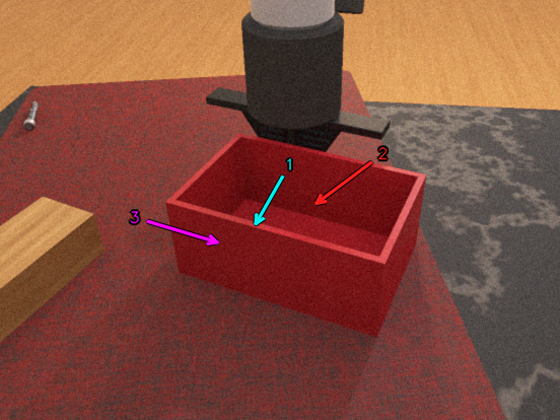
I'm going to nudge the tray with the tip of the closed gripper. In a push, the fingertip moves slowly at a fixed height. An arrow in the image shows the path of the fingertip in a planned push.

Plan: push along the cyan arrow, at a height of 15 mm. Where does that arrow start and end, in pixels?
From [282, 176] to [255, 223]

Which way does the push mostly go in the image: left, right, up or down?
down

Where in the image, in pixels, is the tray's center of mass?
[300, 232]

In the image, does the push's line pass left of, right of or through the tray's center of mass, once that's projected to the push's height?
Left of it

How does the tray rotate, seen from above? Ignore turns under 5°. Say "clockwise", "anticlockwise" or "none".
anticlockwise
